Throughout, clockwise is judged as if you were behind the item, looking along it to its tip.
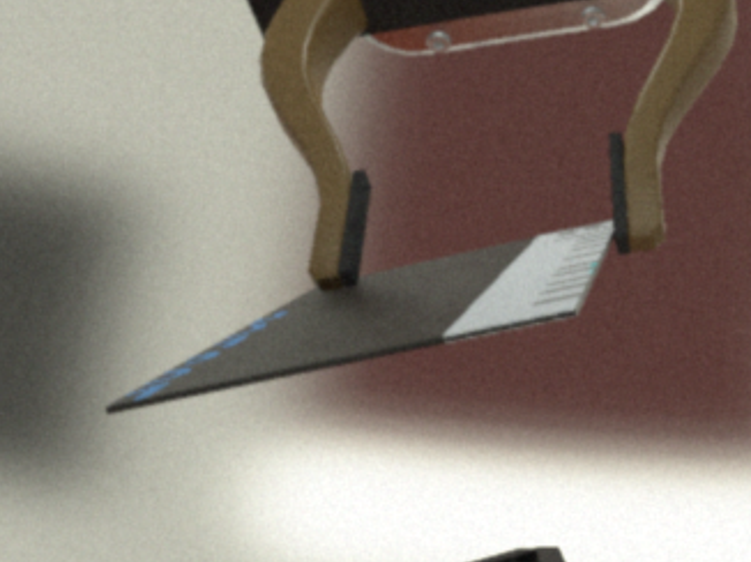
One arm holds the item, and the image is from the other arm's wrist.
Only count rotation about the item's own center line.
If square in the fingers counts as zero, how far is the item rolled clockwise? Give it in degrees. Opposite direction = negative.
+4.8
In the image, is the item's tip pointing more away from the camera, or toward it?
Toward
